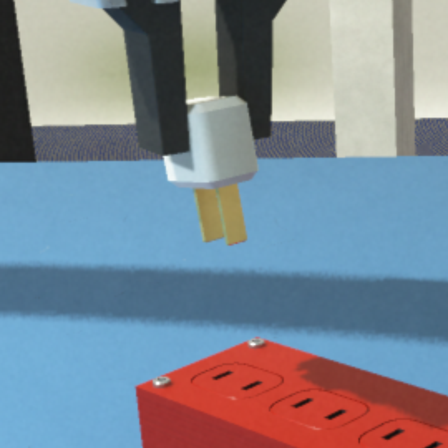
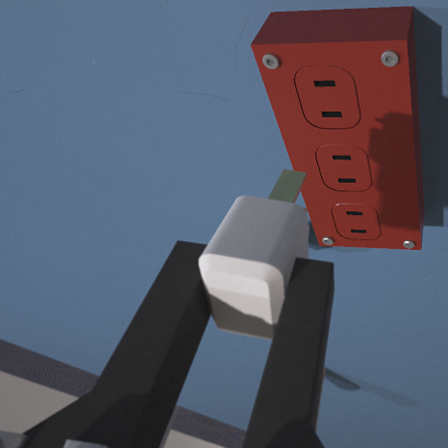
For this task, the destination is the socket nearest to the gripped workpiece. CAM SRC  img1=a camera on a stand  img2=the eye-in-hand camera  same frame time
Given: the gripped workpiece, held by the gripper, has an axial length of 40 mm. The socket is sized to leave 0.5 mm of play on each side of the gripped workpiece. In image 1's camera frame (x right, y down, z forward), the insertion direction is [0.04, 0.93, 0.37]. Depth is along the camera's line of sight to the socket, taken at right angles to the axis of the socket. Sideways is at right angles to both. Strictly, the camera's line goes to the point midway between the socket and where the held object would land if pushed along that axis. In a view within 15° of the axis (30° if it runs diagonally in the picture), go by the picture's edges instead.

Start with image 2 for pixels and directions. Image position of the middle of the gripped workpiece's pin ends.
x=296, y=190
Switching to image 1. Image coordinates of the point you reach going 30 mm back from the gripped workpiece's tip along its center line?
x=205, y=135
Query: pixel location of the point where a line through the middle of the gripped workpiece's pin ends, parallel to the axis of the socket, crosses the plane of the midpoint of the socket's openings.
x=236, y=380
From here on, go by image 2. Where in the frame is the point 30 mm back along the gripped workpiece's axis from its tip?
x=257, y=272
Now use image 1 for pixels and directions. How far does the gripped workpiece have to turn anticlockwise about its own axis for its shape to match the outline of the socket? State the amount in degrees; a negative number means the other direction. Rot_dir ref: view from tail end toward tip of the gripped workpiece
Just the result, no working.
10.3
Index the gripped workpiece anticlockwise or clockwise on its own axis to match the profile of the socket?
Anticlockwise
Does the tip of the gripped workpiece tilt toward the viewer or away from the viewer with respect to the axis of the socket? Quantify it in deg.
Toward, 6.3 deg
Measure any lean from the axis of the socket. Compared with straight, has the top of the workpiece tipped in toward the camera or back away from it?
It has tipped 6.3 degrees back away from the camera.
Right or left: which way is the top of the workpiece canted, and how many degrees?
Left, 5.8 degrees
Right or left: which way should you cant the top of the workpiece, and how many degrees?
Right, 5.8 degrees
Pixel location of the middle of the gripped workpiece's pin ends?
x=225, y=241
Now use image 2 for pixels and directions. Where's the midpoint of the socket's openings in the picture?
x=328, y=99
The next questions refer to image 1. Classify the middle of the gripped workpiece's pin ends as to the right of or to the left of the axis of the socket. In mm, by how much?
Left, 0.2 mm
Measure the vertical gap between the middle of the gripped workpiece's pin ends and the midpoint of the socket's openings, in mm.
42.5 mm
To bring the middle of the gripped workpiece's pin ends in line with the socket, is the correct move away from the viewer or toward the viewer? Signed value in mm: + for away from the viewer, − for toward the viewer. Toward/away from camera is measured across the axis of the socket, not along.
-0.1
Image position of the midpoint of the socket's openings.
x=237, y=380
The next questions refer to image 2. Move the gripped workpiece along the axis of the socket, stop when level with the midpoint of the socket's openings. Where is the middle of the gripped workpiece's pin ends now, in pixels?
x=328, y=98
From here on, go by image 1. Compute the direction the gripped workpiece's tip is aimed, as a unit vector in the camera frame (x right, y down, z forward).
[0.15, 0.95, 0.27]
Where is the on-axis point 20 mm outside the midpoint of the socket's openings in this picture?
x=232, y=316
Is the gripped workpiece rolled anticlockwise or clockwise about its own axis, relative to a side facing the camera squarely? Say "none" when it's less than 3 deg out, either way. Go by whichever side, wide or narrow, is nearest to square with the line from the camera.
Anticlockwise
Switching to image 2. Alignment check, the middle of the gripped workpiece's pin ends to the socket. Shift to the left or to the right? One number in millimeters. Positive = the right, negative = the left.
0.1
